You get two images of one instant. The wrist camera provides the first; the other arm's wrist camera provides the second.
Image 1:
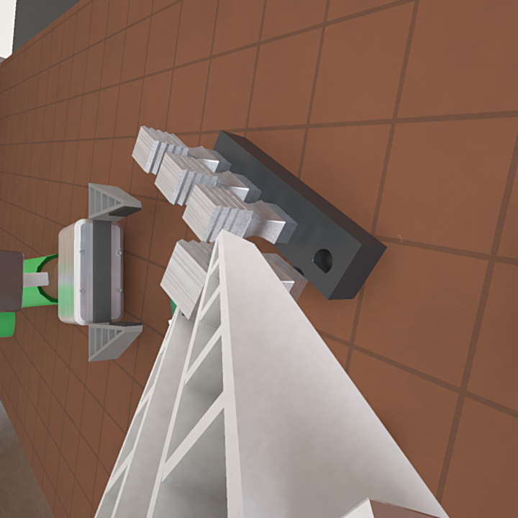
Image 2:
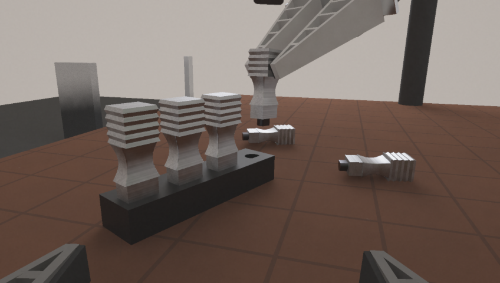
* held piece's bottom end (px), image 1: x=295, y=278
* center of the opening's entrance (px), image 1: x=322, y=261
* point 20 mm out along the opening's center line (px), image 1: x=294, y=259
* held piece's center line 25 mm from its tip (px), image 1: x=255, y=279
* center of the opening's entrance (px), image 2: x=252, y=156
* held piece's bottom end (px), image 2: x=263, y=125
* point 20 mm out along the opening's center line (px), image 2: x=252, y=132
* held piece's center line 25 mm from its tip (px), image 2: x=264, y=94
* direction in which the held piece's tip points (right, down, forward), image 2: [-0.03, 0.98, 0.18]
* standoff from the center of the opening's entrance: 25 mm
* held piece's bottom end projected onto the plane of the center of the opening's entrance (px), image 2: x=262, y=154
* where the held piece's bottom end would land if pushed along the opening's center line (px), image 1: x=330, y=279

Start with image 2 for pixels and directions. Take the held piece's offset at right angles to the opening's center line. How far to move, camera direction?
5 mm toward the camera.

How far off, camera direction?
5 mm too far from the camera.

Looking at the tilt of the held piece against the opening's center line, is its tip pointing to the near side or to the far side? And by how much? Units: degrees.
near side, 5°

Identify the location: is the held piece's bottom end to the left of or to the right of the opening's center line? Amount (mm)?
right, 9 mm

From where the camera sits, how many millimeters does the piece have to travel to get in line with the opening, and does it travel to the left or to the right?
9 mm, to the left

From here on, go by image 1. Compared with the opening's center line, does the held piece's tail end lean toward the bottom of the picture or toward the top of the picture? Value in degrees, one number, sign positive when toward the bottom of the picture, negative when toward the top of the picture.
1
